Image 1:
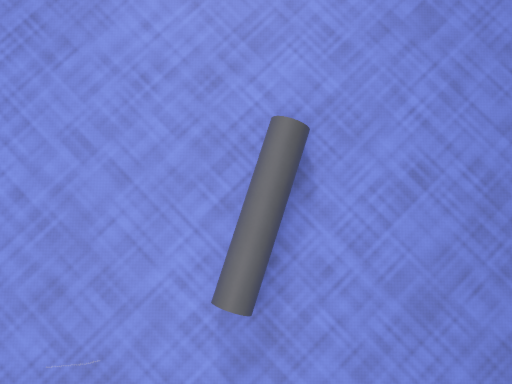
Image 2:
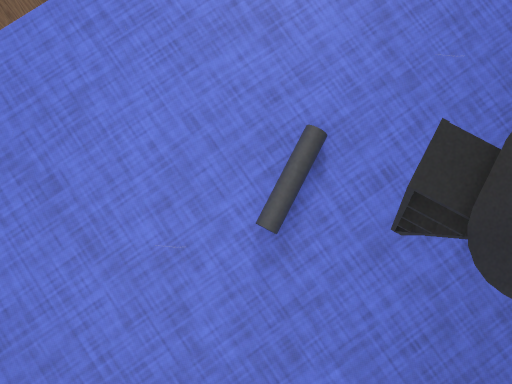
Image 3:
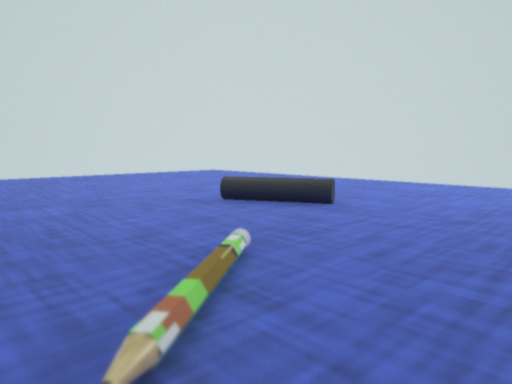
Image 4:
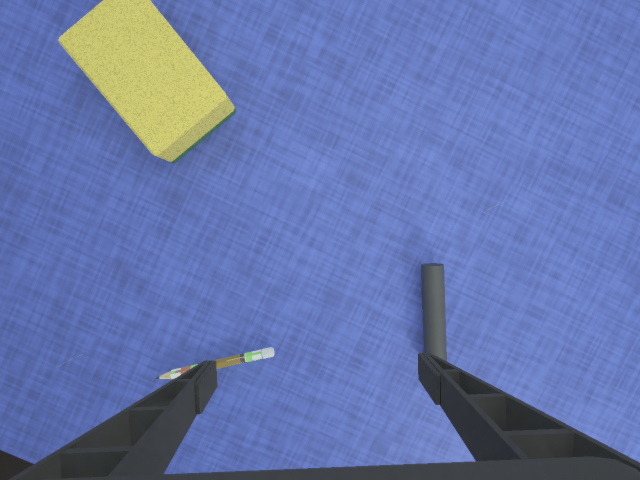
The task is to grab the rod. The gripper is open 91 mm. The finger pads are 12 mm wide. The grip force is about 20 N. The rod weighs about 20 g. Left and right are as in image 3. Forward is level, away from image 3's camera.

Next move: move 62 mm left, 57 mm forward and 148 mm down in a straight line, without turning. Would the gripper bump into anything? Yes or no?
Yes
